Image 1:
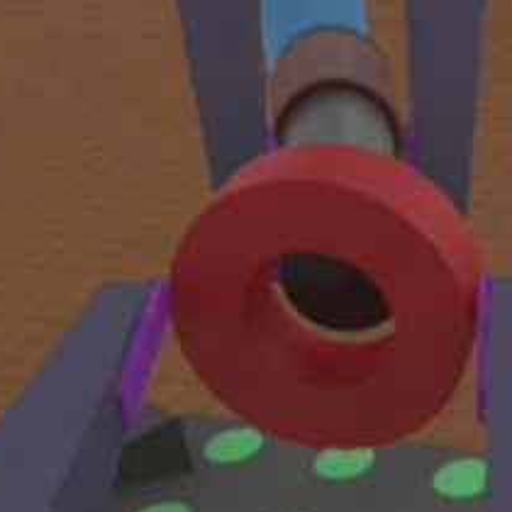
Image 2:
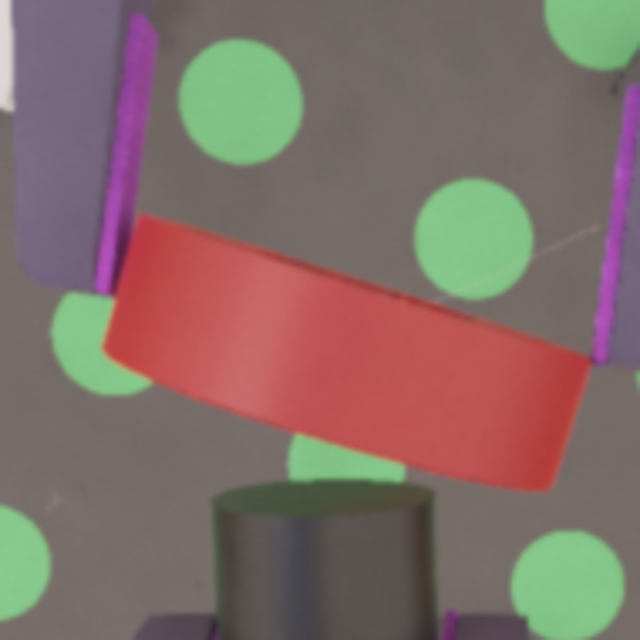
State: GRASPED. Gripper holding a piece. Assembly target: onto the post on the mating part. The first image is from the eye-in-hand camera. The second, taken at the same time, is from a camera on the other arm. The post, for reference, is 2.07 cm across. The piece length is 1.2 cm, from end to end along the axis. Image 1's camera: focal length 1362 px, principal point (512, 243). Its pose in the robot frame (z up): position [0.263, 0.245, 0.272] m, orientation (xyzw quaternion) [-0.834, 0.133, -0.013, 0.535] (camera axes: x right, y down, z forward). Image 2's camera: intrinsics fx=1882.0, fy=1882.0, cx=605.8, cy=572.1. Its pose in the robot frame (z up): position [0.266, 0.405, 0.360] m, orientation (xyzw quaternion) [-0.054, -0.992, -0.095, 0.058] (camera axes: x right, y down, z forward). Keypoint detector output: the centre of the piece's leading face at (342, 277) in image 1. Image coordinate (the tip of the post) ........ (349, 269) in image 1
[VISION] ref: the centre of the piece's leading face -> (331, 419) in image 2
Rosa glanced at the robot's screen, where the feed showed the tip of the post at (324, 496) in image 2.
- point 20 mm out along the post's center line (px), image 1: (355, 328)
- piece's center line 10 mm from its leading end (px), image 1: (322, 312)
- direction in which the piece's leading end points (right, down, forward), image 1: [0.17, -0.45, 0.88]
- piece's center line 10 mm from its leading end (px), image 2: (363, 313)
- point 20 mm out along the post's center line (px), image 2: (315, 278)
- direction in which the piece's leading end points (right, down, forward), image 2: [-0.31, 0.94, 0.13]
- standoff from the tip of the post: 7 mm
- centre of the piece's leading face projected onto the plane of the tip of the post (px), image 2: (334, 500)
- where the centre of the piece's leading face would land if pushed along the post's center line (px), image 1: (340, 257)

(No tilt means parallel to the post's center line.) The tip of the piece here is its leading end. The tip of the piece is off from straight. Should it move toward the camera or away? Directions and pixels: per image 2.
away

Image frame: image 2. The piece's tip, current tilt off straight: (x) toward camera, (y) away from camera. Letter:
x

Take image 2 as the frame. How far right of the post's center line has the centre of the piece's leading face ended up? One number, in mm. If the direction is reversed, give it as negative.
1

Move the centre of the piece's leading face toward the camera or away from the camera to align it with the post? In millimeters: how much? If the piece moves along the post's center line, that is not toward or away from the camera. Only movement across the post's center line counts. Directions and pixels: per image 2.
2 mm away

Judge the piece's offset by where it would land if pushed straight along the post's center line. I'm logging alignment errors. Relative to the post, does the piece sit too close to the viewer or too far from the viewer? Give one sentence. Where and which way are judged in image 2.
It sits too close to the viewer.

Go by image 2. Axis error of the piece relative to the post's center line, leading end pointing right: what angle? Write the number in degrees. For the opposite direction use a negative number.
-19

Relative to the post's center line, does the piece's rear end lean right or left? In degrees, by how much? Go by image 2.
19° right

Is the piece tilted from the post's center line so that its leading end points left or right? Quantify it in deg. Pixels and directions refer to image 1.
18° right

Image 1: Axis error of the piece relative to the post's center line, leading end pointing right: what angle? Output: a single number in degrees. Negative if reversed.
18
